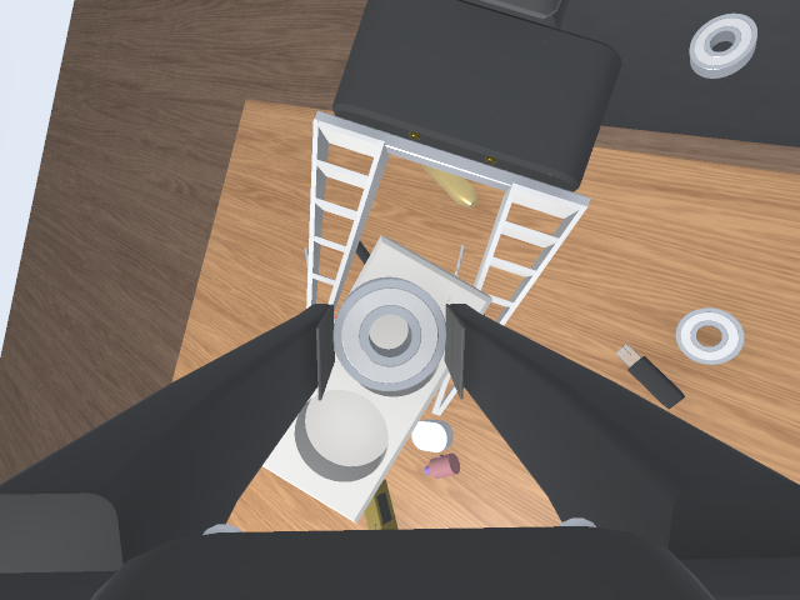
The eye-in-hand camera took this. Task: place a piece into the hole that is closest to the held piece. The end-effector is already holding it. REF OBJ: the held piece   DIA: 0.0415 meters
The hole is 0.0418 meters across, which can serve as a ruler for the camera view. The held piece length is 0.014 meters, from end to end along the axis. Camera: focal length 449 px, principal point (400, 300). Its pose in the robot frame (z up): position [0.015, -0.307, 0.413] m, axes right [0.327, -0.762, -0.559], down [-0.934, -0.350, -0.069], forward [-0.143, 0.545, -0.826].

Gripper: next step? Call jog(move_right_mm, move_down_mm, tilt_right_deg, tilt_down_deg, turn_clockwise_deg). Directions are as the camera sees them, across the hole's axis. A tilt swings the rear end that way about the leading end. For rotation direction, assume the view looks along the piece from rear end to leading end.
jog(-0.2, 9.9, -11, 1, 0)
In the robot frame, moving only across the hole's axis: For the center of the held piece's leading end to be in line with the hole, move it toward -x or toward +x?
-x
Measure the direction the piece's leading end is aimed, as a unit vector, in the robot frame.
[-0.07, 0.63, -0.77]
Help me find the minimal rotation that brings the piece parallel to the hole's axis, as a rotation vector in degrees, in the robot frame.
[-10, -4, -2]
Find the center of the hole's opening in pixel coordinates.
(391, 348)
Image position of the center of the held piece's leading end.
(388, 329)
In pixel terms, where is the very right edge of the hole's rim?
(441, 349)
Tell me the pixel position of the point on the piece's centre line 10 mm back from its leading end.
(389, 333)
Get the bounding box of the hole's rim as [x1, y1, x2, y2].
[343, 299, 441, 396]
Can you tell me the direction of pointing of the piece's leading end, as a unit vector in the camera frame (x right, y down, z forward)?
[-0.07, -0.10, 0.99]
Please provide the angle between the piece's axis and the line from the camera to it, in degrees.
10°
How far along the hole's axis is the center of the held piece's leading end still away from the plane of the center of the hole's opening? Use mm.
Hard to tell when looking along the axis: roughly 1 to 21 mm. A look from the side would help.
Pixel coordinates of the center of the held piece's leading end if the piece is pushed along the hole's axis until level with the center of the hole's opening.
(391, 325)
